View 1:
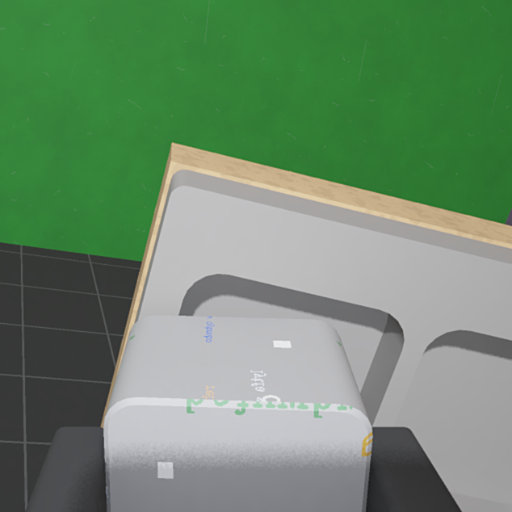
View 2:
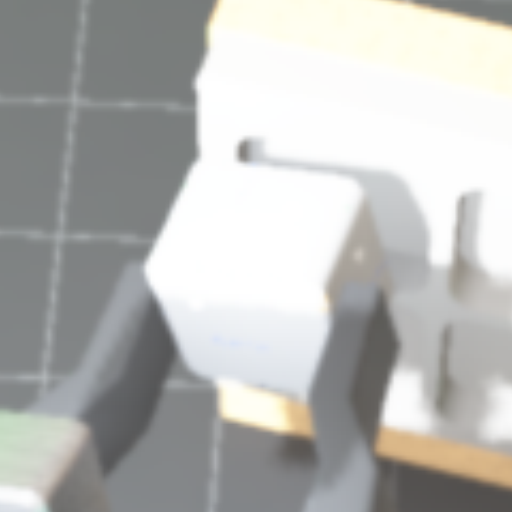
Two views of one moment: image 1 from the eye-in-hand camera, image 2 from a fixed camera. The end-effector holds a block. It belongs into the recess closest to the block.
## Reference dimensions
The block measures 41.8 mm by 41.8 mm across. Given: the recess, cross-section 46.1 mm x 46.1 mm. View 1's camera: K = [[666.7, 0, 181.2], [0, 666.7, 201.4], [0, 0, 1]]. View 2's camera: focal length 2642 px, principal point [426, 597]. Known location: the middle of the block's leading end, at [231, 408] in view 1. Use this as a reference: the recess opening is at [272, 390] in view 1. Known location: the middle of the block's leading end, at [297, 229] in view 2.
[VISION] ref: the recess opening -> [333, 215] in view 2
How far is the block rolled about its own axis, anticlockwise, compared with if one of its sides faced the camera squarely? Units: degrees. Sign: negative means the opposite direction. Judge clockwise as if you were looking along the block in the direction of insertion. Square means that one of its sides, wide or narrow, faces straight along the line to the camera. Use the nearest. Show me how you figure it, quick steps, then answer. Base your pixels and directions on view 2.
Across its leading end, its midline runs from [216, 218] to [379, 240]
Square to the camera, that would run from [215, 192] to [378, 266]
So it's rolled about 28° anticlockwise
Answer: 28
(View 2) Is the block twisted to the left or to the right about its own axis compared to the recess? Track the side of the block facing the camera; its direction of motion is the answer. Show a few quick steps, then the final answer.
Across its leading end, its midline runs from [216, 218] to [379, 240]
Matched to the recess, that would run from [213, 204] to [381, 254]
So it's rolled about 14° to the left
Answer: left
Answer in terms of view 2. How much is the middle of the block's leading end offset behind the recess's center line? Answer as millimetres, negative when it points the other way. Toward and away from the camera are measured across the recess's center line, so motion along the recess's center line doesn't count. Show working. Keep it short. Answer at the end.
View 2: leading end at [297, 229], recess at [333, 215]
View 1: leading end at [231, 408], recess at [272, 390]
Let g be the gap along the axis, d the offset away from view 2's camera, and s the offset to the right in view 2
s ≈ -6.8 mm
In view 2 it looks 5.7 mm out along the axis: 0.81 g + 0.58 d = 5.7
In view 1 it looks -8.8 mm across the axis (right is positive): -0.62 d + 0.78 s = -8.8
Solving: g = 3.0 mm, d = 5.6 mm
Answer: 5.6
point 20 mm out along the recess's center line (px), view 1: [286, 454]
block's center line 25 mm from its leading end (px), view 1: [233, 494]
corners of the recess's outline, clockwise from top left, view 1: [192, 266], [415, 317], [342, 501], [139, 458]
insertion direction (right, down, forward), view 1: [0.00, -0.30, 0.95]
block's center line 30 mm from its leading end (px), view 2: [251, 332]
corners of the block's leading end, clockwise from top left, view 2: [194, 158], [361, 180], [396, 297], [237, 274]
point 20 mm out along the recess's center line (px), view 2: [309, 285]
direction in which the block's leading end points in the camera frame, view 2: [0.31, -0.82, 0.47]
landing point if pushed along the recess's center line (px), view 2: [300, 219]
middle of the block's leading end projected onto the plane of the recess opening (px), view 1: [230, 399]
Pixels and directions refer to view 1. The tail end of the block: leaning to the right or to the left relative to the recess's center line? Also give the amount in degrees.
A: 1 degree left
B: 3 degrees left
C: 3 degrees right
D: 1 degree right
B
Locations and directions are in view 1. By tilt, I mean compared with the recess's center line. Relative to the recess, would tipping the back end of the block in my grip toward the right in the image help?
Yes
